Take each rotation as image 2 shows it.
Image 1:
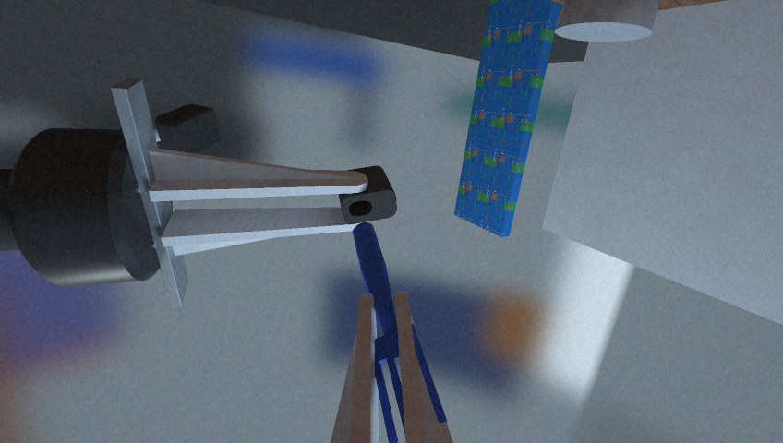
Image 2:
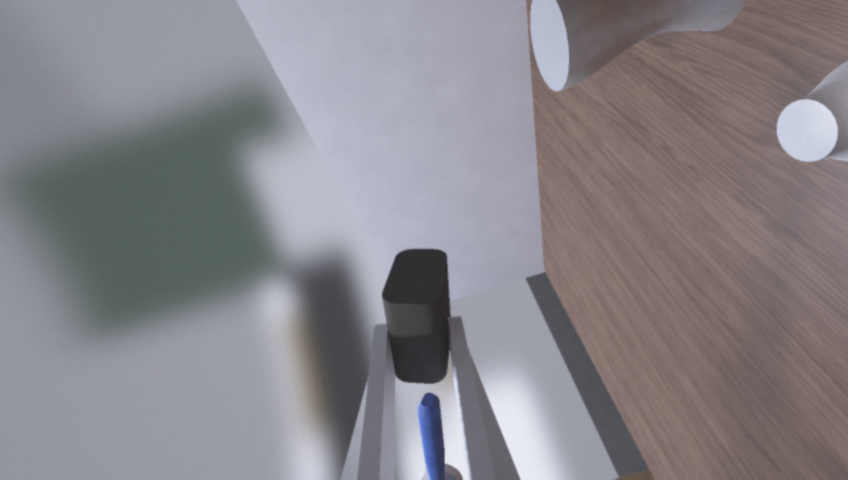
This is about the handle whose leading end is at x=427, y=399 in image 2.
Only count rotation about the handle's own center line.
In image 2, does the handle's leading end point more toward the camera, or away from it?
Toward
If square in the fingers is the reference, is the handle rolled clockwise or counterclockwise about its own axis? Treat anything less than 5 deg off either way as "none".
Clockwise
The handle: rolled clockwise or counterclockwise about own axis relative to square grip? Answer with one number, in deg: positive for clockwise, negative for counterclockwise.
14
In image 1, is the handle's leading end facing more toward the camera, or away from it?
Away
